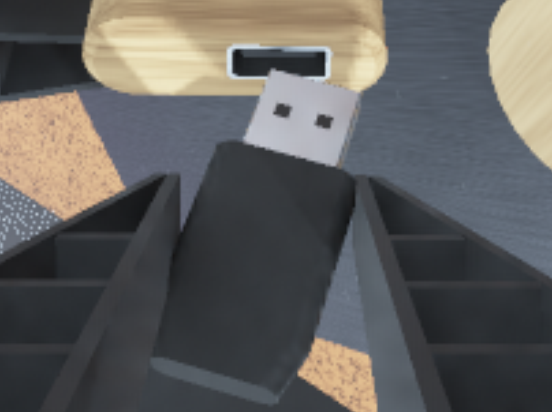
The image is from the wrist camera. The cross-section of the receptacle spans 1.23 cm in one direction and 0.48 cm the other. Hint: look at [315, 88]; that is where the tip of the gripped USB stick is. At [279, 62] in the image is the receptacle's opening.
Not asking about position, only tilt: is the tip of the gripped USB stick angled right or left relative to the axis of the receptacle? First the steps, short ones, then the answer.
Tip at [315, 88]
30 mm back along its center line: [240, 303]
If it were straight, that would be at [319, 285]
The difference has a component of 79.8 px left
At about 9.14 px/mm, that's 79.8 / 9.14 = 8.7 mm
Its back end leans asin(8.7 / 30) = 17° that way, so its tip points right
Answer: right
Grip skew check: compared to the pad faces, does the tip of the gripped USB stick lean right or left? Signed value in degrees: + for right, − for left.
17
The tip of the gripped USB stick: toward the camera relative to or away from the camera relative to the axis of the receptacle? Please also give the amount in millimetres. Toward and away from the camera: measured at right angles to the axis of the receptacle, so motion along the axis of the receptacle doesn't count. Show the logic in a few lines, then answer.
Tip at [315, 88], receptacle at [279, 62]
Gap along the axis ≈ 5.5 mm
Pushed straight in, it lands at [315, 59]
Its miss has a component of 3.5 px toward the camera
Scale that way ≈ 5.55 px/mm
Offset = 3.5 / 5.55 = 0.6 mm
Answer: toward, 0.6 mm
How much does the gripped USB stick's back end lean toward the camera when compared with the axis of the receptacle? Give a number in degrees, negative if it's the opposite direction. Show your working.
If it were straight, the gripped USB stick would be seen about 45° from end-on
It's seen about 58° from end-on
Its back end leans 58 - 45 = 13° away from the camera, so its tip points toward the camera
Answer: -13
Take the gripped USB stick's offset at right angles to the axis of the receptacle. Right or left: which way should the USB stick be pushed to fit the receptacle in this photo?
It should be pushed to the left.
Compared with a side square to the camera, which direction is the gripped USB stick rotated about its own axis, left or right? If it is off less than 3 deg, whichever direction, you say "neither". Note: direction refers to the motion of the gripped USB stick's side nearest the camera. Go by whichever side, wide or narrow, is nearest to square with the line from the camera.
left
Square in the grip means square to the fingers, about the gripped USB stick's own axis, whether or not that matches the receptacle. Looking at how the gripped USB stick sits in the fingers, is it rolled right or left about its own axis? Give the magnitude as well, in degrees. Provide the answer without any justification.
0 deg
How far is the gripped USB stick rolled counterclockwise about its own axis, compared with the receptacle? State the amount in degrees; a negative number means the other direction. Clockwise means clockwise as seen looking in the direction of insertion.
-2
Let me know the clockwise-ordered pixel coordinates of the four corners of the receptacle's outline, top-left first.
[231, 48], [326, 50], [325, 76], [232, 75]
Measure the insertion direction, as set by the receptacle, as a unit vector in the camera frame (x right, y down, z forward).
[-0.03, -0.68, 0.73]
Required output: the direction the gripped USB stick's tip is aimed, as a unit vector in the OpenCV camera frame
[0.27, -0.78, 0.56]
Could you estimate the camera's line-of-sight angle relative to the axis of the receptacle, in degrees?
43 deg
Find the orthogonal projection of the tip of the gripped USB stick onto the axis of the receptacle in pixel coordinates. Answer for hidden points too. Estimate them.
[278, 92]
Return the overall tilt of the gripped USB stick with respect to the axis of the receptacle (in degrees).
21 deg
